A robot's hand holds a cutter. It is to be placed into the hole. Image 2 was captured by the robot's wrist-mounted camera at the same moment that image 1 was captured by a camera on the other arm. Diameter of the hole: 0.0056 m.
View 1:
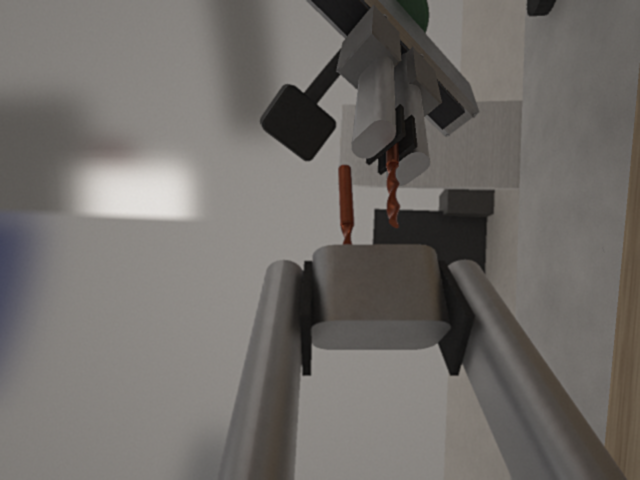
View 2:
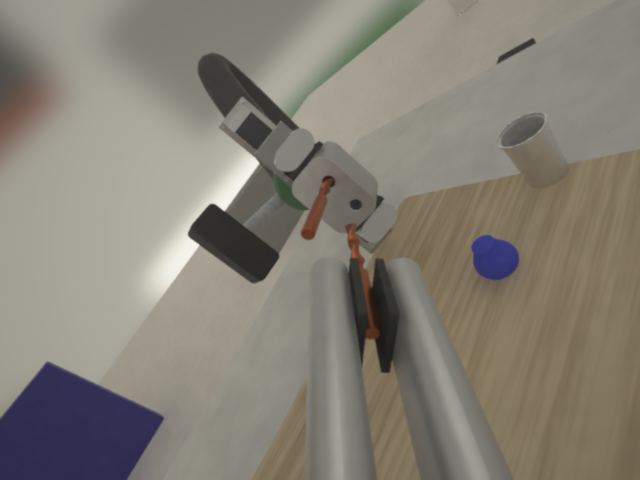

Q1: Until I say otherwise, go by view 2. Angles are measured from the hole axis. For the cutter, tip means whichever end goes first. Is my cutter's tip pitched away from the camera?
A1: Yes.
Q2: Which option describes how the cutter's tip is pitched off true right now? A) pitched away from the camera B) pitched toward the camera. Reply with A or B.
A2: A
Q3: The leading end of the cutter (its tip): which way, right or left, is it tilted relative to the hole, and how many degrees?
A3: Left, 11°
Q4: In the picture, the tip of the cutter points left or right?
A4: left
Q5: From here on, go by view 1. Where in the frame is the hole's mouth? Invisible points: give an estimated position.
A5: [400, 272]
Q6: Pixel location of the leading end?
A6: [393, 223]
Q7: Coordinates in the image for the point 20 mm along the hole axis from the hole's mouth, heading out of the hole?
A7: [393, 223]
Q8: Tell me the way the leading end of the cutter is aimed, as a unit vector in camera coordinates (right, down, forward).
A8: [-0.12, 0.74, -0.66]
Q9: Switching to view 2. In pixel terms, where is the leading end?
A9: [351, 225]
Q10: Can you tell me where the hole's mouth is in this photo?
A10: [355, 205]
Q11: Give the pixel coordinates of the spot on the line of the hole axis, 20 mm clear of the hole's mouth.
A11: [351, 226]
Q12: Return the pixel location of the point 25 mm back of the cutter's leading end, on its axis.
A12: [357, 258]
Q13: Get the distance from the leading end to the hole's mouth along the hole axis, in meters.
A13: 0.020
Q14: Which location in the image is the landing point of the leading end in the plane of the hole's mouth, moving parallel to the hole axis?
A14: [355, 205]
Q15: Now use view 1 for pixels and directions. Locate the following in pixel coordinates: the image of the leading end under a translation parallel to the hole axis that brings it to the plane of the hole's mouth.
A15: [400, 272]
